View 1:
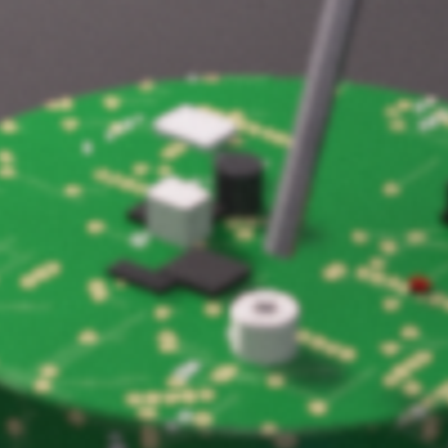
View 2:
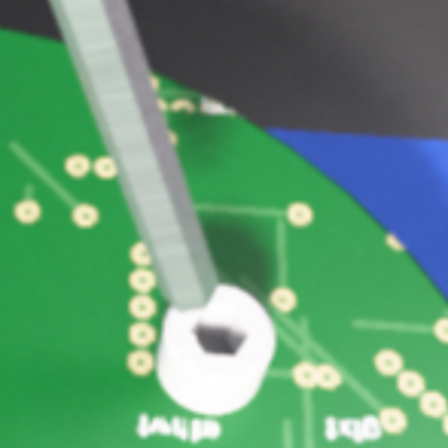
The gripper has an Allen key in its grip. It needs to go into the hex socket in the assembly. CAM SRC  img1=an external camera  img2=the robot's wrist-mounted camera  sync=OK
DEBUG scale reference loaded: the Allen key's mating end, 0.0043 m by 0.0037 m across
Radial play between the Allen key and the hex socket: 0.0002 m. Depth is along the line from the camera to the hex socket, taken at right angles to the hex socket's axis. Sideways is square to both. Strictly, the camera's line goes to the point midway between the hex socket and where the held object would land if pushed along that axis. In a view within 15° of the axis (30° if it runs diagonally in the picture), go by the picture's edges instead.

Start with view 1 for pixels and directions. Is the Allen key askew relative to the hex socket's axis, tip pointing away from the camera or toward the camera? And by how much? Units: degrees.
toward, 12 degrees
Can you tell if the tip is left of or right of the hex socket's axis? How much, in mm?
right, 1.6 mm
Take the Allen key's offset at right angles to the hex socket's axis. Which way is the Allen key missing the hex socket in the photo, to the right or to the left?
It's missing it to the right.
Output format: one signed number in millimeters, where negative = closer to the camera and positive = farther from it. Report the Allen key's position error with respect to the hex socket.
2.5
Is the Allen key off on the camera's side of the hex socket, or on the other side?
the other side
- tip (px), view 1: (279,254)
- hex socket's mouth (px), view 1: (266,307)
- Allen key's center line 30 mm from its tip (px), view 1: (335,34)
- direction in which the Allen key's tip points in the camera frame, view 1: [-0.25, 0.88, 0.40]
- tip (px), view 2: (191,292)
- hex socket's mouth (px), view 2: (219,330)
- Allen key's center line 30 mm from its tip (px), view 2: (103,45)
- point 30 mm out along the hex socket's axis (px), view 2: (286,125)
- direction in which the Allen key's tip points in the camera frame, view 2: [0.31, 0.59, 0.75]
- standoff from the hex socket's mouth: 6.7 mm
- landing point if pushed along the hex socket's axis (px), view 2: (181,330)
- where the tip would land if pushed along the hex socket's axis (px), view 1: (278,298)
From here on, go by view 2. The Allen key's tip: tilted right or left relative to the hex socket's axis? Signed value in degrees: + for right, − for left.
18
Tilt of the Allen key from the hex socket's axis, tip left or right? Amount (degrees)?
right, 18 degrees
